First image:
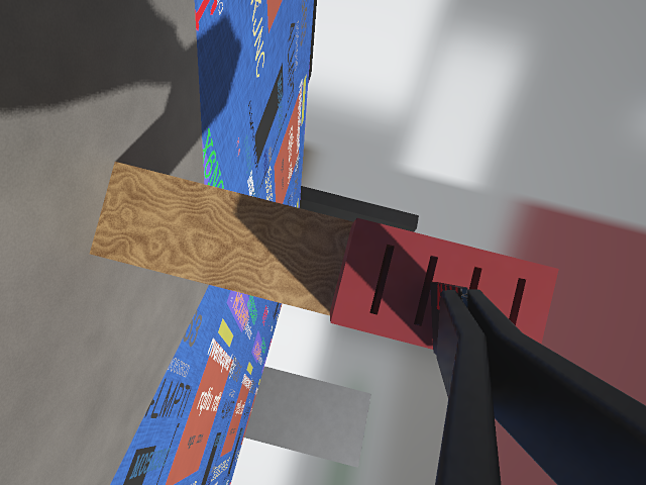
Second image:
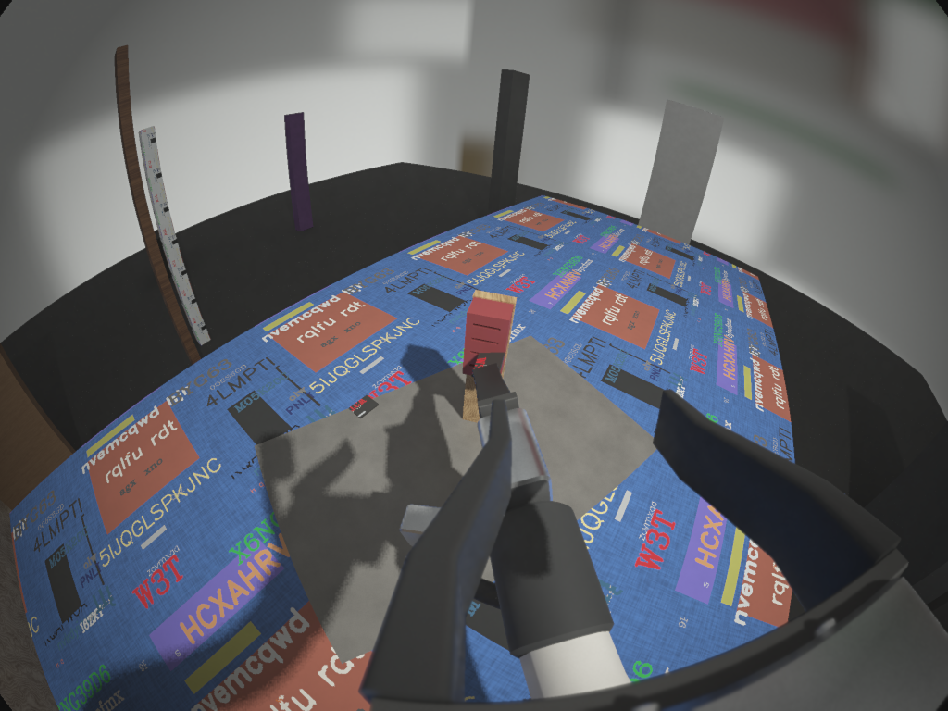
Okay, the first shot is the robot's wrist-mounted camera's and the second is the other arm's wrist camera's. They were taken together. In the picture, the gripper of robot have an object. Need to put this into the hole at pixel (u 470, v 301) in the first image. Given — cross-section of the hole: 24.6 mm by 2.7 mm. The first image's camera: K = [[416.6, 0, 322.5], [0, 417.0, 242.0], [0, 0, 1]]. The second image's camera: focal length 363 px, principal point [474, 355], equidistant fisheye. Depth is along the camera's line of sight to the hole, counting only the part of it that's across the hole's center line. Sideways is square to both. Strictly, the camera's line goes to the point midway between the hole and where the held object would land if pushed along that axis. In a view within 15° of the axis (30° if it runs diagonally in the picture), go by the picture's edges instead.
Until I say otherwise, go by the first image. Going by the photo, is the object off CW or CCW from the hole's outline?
It's off 16° CCW.

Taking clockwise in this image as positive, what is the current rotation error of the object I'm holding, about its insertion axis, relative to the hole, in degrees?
-16°

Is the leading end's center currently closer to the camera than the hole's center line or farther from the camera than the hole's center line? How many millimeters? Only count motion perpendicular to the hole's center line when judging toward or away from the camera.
Closer, 9.9 mm

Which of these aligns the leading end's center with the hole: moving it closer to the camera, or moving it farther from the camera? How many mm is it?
Farther, 9.9 mm
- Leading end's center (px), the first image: [434, 316]
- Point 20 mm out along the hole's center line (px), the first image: [493, 308]
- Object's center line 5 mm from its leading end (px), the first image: [438, 318]
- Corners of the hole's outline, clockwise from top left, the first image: [474, 266], [482, 268], [465, 337], [457, 335]
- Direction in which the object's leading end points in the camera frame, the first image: [0.01, 0.05, 1.00]
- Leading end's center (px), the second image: [492, 353]
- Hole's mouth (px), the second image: [484, 341]
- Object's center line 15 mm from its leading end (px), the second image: [488, 363]
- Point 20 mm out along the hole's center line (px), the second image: [480, 354]
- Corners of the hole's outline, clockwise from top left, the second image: [471, 337], [498, 342], [498, 345], [471, 339]
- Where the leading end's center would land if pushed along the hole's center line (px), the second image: [492, 352]
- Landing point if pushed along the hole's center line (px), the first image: [433, 316]

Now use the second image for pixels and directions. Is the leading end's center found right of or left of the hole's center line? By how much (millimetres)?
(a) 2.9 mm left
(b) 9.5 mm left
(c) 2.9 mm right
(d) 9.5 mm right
d

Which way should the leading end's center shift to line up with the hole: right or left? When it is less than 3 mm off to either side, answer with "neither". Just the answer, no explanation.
Left
